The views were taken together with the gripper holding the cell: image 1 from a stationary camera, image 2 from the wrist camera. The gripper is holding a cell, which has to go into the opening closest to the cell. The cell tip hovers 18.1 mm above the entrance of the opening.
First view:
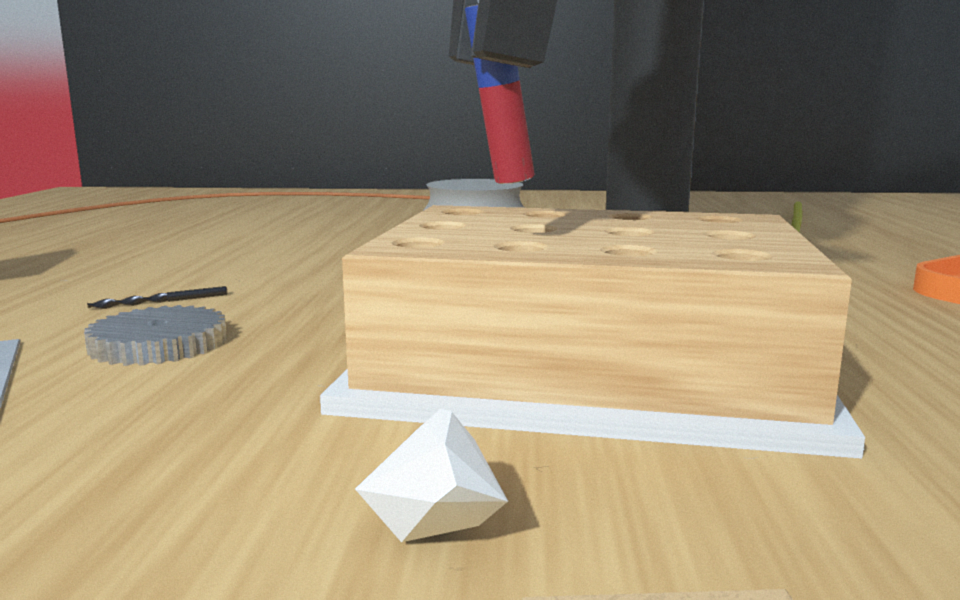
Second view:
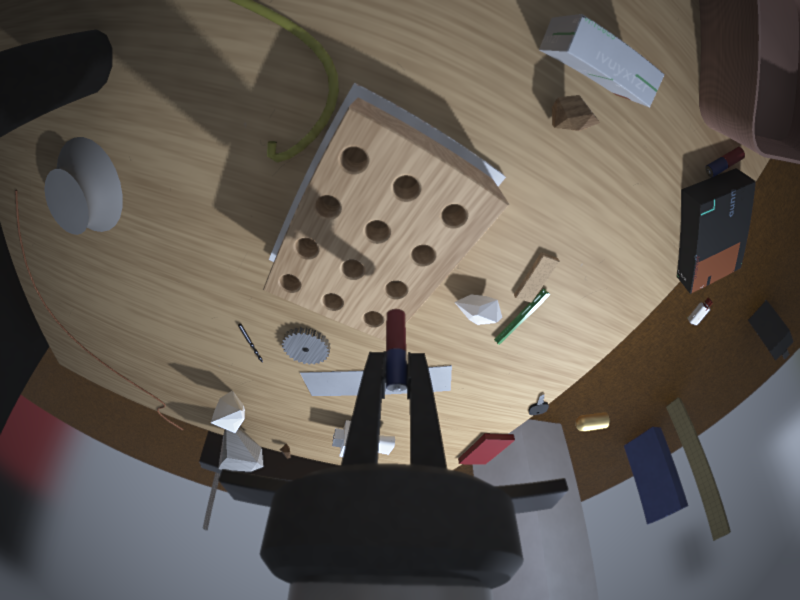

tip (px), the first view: (514, 179)
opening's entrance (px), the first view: (520, 246)
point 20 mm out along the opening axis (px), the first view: (521, 171)
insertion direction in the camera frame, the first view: [0.00, 0.97, 0.26]
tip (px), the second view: (395, 313)
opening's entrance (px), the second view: (396, 289)
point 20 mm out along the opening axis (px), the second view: (395, 313)
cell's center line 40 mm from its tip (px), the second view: (396, 380)
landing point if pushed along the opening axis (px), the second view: (396, 292)
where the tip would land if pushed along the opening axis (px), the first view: (514, 246)
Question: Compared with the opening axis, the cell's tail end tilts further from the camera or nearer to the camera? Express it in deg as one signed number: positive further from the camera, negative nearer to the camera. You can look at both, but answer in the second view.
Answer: 11
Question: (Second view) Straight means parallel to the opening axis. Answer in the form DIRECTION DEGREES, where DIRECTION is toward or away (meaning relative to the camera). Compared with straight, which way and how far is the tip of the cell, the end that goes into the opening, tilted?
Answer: toward 11
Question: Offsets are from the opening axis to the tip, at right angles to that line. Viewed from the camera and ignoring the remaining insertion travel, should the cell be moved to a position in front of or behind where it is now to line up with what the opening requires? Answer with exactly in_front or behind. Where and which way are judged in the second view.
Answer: in_front
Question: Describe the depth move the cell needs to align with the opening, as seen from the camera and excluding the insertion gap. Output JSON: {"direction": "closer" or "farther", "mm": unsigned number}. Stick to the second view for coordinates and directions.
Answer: {"direction": "closer", "mm": 2}
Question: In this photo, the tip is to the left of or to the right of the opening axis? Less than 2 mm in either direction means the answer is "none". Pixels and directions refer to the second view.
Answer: none
